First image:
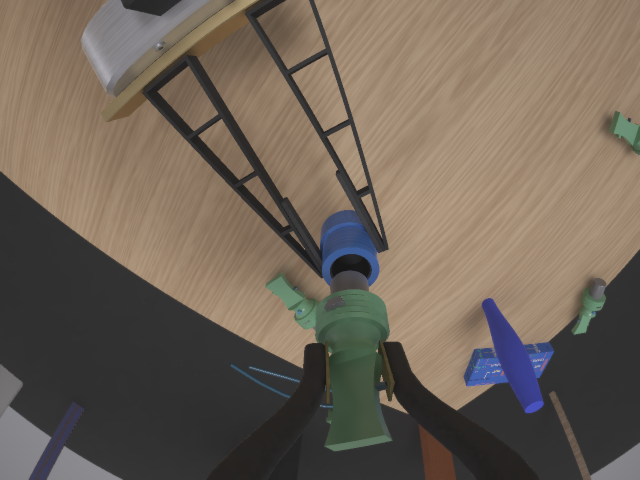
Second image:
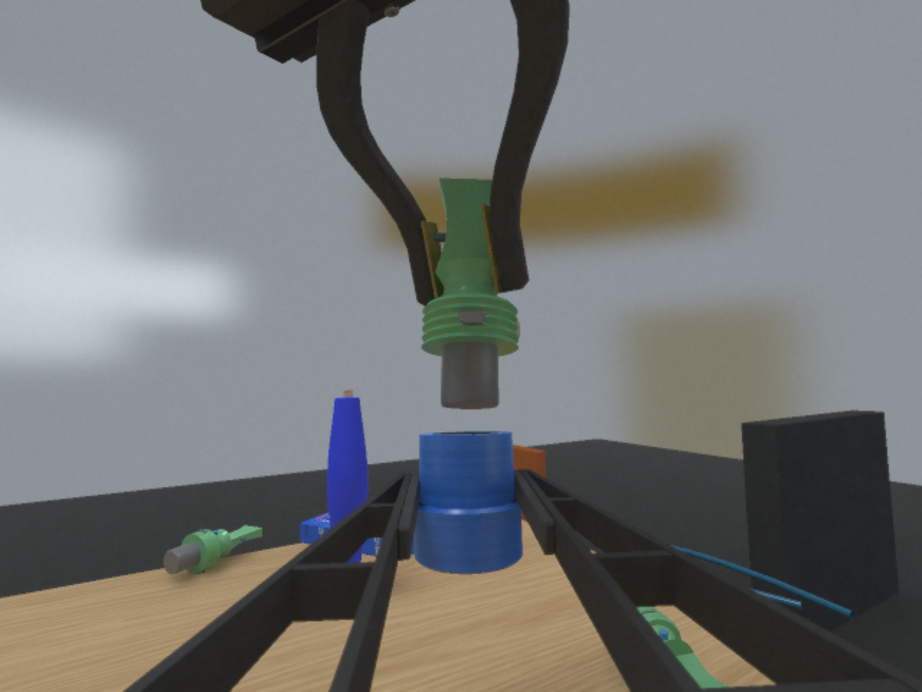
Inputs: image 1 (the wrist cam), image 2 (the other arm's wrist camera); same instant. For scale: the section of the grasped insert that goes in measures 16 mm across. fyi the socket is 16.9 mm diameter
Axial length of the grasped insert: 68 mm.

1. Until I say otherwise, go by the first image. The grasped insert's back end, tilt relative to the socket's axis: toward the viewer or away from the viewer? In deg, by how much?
away, 6 degrees
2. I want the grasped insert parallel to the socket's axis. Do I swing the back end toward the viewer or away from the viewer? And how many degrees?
toward, 6 degrees
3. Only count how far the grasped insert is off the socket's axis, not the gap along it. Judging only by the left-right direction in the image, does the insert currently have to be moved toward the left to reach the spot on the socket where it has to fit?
No
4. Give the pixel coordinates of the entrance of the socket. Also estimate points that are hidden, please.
(350, 271)
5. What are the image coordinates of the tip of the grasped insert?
(349, 283)
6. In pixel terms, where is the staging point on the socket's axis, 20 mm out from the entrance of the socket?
(353, 302)
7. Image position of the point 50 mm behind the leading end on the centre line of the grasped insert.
(355, 391)
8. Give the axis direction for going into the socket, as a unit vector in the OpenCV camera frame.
[0.03, -0.54, 0.84]
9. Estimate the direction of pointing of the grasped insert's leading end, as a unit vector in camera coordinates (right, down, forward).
[0.01, -0.62, 0.79]
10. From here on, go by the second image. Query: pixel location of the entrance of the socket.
(465, 433)
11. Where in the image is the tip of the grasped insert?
(469, 406)
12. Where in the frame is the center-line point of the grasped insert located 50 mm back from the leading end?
(470, 239)
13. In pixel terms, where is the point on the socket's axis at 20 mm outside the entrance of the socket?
(463, 359)
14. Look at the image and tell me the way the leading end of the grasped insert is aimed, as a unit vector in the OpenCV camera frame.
[-0.01, 0.97, -0.24]
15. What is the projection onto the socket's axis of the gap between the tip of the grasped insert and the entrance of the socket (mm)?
7.2 mm
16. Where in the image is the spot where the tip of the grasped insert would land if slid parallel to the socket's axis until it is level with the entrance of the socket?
(470, 432)
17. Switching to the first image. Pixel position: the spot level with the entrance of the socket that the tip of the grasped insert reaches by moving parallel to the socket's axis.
(348, 273)
